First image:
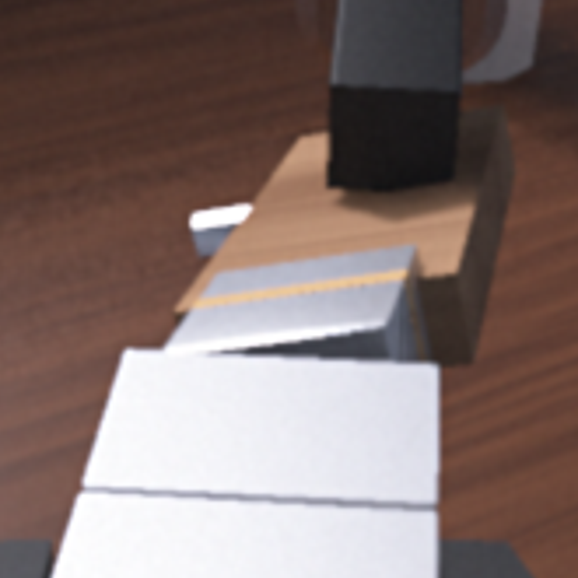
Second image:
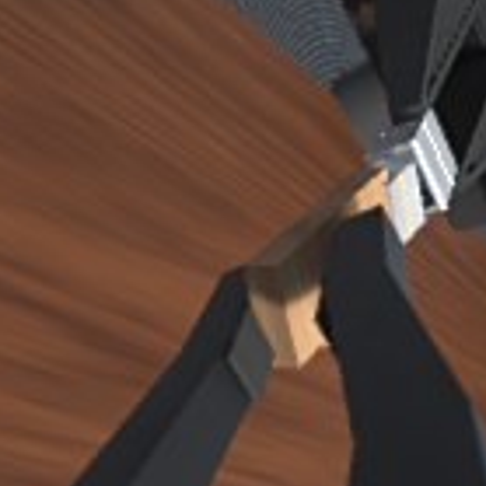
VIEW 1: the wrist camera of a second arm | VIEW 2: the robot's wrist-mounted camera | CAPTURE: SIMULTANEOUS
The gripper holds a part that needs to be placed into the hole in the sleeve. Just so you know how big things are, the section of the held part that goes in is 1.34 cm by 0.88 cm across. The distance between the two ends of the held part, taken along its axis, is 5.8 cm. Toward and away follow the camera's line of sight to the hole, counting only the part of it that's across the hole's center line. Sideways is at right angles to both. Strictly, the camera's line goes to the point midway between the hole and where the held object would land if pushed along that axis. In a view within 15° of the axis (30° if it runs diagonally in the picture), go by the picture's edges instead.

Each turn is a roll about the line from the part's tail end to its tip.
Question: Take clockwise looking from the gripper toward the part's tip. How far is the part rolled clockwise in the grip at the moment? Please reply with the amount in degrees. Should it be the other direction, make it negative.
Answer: 17
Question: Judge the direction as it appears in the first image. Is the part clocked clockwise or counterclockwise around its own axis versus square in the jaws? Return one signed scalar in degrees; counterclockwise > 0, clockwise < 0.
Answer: 17
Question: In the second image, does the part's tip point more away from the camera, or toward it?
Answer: away
